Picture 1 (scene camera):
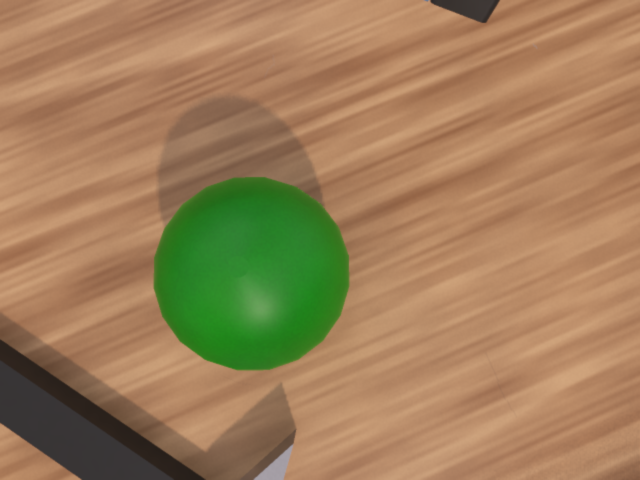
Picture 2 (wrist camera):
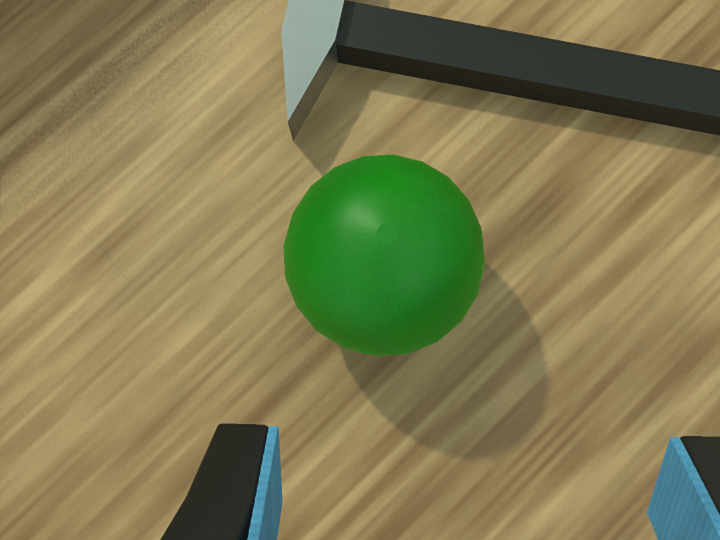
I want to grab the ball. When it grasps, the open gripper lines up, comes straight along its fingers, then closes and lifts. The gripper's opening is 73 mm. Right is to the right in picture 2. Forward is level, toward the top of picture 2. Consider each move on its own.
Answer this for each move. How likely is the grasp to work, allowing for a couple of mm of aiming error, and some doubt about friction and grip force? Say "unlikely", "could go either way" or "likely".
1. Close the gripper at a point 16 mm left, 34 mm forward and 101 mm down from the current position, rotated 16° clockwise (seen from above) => could go either way
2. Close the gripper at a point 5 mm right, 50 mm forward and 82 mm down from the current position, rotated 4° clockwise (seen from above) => unlikely
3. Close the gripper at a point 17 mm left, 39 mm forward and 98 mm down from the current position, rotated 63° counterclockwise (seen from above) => unlikely
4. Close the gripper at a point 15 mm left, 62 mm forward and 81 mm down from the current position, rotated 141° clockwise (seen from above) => likely
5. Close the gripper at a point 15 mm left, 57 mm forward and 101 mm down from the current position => likely
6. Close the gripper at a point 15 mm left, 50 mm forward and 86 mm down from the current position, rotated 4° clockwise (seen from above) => likely
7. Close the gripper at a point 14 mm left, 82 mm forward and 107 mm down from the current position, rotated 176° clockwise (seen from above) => unlikely
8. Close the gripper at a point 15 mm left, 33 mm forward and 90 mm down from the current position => unlikely
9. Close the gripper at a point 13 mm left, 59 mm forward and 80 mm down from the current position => likely
